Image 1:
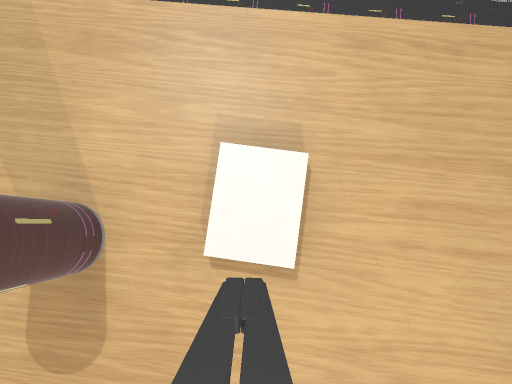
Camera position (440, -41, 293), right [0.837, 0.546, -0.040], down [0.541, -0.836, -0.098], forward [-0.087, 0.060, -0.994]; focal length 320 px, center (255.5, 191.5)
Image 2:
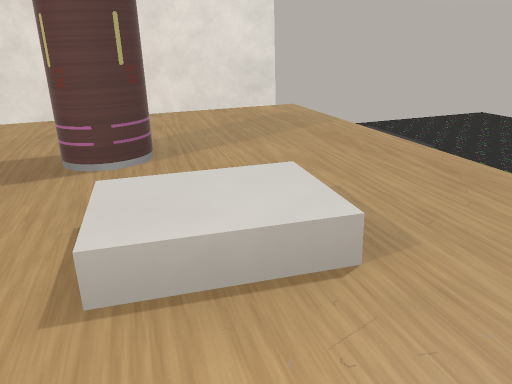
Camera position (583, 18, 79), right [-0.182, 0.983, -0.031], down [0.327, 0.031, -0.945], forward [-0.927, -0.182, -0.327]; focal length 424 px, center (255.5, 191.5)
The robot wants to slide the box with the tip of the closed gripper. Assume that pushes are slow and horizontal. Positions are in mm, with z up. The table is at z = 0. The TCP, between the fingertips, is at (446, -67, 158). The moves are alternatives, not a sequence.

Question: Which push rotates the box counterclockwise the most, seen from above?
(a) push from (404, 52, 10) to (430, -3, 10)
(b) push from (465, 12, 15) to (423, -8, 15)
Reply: (b)

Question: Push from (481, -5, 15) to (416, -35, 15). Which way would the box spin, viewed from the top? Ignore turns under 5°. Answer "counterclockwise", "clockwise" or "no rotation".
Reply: no rotation

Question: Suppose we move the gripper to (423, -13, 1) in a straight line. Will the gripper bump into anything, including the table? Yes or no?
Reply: Yes

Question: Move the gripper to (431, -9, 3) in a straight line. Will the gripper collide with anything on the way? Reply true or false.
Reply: true

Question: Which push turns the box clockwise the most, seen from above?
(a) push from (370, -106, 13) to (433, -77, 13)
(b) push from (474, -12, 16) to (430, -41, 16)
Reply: (b)
